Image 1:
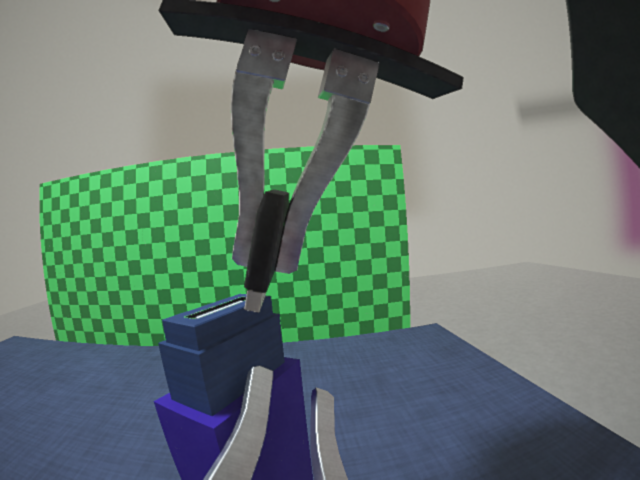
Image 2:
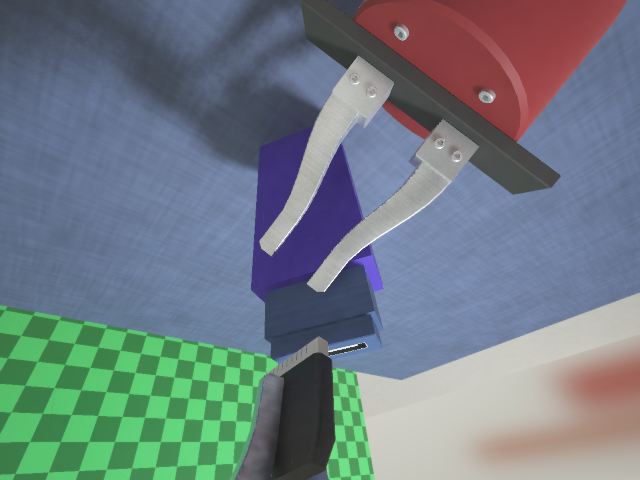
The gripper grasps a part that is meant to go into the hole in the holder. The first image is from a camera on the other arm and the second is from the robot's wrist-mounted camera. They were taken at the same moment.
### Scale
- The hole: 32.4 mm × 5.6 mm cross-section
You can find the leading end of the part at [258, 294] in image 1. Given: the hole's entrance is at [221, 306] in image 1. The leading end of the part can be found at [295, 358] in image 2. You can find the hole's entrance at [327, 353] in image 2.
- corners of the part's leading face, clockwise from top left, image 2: [264, 374], [318, 335], [328, 341], [274, 379]
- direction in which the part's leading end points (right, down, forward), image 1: [-0.22, 0.96, 0.17]
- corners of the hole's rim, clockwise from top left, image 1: [183, 317], [241, 296], [252, 297], [195, 319]
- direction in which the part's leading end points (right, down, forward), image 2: [0.00, -0.52, 0.85]
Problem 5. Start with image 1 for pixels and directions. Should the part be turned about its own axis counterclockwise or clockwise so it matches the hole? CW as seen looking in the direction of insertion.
clockwise
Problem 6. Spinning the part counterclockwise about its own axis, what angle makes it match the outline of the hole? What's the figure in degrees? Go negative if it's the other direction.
-26.1
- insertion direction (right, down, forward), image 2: [-0.10, -0.75, 0.65]
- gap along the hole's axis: 3.0 mm
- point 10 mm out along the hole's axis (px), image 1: [218, 279]
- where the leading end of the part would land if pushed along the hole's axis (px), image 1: [259, 302]
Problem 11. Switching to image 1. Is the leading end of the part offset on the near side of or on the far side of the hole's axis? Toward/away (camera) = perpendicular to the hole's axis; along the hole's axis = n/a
far side
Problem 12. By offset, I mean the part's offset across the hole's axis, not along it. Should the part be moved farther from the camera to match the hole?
No
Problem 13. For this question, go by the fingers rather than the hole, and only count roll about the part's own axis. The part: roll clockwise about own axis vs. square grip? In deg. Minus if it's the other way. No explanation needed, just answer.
8.8
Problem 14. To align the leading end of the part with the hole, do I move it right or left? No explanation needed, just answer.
left
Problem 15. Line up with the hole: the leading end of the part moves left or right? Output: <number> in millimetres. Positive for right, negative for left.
-14.5
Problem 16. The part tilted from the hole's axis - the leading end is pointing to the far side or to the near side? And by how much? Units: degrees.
far side, 12.2°
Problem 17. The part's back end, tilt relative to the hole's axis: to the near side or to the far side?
near side
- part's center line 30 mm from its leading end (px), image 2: [287, 447]
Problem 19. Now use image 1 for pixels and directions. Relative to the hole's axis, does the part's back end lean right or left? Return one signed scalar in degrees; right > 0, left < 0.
13.7
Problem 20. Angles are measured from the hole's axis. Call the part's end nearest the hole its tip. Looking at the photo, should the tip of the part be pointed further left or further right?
It should be pointed further right.
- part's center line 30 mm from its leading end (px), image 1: [273, 215]
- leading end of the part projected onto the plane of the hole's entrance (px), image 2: [294, 351]
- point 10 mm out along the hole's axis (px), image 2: [330, 379]
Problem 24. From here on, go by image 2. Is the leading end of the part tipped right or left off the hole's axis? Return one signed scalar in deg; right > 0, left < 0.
5.4
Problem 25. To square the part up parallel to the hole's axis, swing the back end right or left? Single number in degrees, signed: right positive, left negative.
5.4
